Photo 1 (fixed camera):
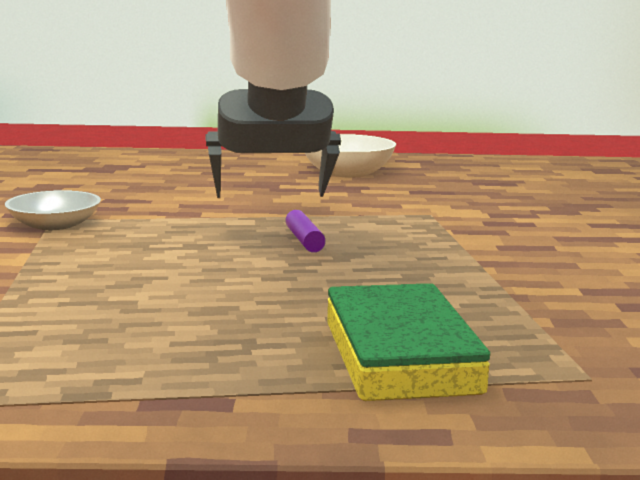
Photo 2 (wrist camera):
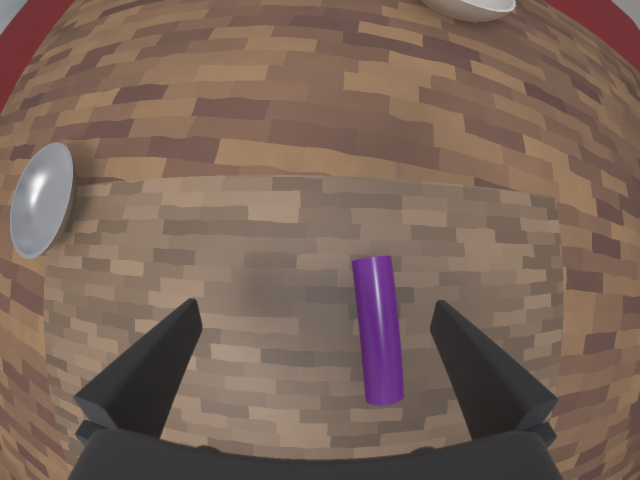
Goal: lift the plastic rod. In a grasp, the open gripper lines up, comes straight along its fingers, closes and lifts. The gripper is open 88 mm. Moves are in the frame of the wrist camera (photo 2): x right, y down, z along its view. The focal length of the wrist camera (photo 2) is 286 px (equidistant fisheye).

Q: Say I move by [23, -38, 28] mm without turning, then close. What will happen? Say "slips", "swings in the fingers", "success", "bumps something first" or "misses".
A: misses

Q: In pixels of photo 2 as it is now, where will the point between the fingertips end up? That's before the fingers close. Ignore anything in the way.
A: [368, 217]

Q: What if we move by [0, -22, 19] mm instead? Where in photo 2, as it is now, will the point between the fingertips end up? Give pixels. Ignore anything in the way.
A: [316, 255]

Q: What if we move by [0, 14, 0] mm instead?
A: [317, 354]

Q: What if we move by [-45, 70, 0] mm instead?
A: [218, 454]

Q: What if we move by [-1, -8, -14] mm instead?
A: [310, 307]

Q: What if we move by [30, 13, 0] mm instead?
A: [396, 350]

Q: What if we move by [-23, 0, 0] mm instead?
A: [254, 317]

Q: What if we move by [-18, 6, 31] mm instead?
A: [279, 312]
